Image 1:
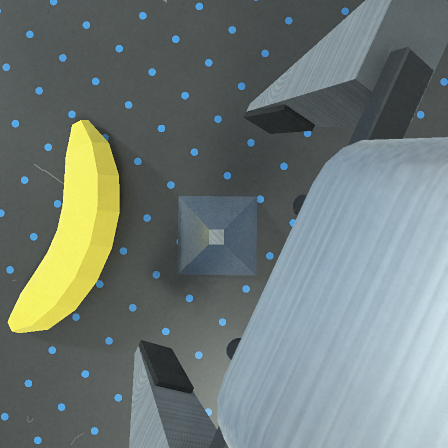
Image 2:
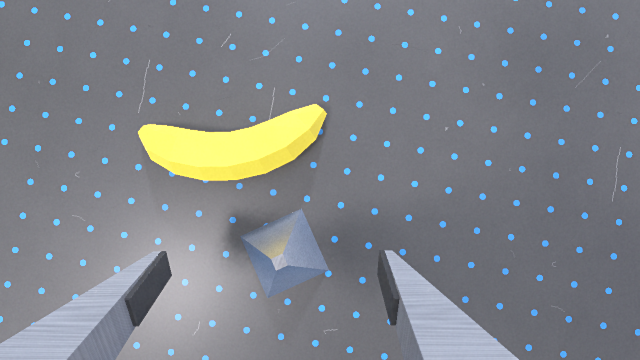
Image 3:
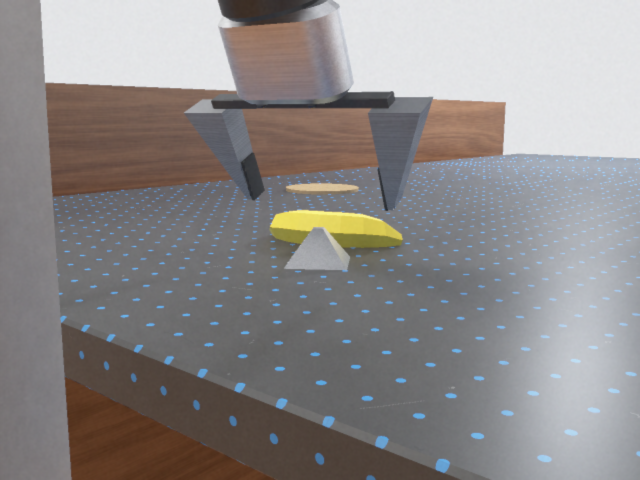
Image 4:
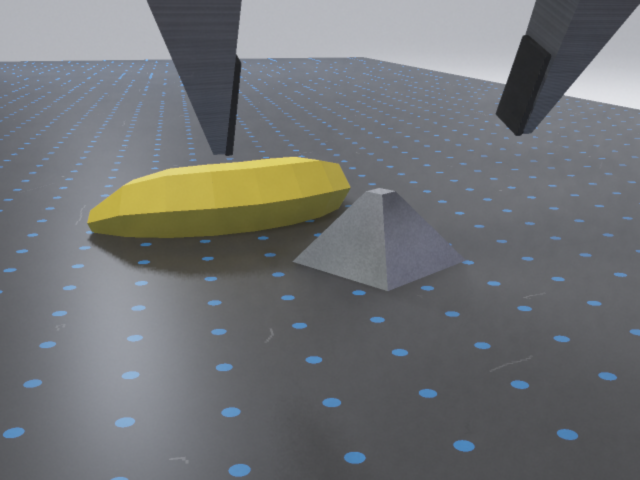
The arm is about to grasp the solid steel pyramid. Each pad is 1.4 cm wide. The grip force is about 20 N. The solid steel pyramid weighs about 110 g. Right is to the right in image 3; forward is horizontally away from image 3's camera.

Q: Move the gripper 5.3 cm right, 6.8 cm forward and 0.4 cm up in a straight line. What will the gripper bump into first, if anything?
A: Nothing
